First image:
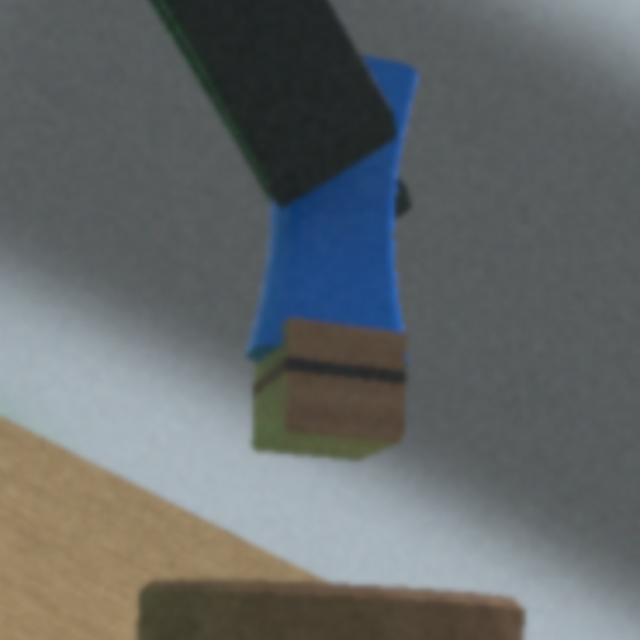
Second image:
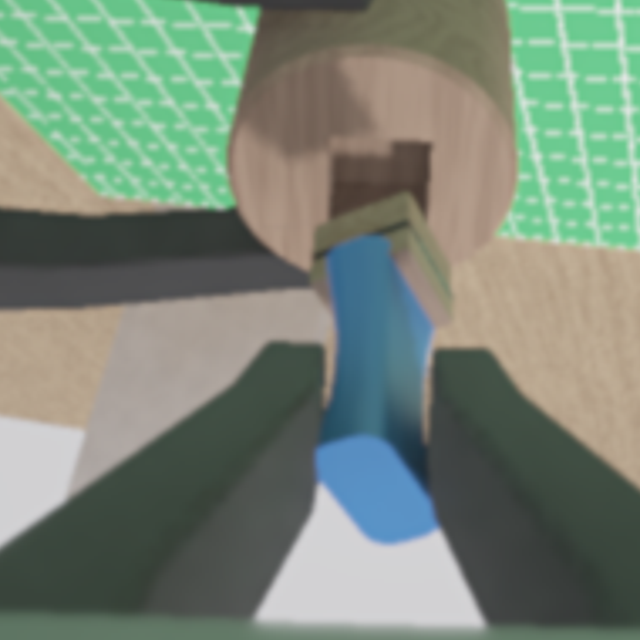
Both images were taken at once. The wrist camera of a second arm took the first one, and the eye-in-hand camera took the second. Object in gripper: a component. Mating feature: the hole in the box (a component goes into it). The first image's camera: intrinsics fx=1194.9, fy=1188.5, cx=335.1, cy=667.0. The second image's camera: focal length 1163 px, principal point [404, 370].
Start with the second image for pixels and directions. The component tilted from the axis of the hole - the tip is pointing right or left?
left

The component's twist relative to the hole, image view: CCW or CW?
CCW

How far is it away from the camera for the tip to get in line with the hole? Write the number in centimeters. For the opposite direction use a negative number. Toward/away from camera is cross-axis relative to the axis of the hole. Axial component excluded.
+0.30

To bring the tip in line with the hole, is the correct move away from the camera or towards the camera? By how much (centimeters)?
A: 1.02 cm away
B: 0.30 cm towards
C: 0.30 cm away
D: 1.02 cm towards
C

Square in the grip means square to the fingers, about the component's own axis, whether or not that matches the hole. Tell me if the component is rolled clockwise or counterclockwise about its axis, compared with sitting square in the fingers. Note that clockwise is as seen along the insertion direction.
counterclockwise

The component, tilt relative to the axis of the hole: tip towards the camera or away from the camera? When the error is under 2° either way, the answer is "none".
none

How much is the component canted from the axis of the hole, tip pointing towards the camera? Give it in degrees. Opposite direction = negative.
-1.3
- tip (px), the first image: [325, 447]
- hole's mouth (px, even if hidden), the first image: [335, 591]
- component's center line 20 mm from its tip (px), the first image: [329, 315]
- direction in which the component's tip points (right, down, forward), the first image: [-0.03, 1.00, -0.01]
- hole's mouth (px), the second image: [378, 182]
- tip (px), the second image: [384, 243]
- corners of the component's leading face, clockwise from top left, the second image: [318, 224], [407, 191], [447, 262], [362, 292]
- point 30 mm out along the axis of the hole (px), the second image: [369, 286]
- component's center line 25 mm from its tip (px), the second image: [381, 340]
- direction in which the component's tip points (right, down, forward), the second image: [0.01, -0.70, 0.71]
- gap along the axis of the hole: 2.18 cm
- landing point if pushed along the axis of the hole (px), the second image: [389, 170]
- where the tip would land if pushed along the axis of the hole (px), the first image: [318, 591]

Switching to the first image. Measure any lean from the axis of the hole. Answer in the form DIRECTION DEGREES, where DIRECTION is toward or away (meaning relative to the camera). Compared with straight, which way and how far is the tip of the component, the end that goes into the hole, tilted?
toward 1.7
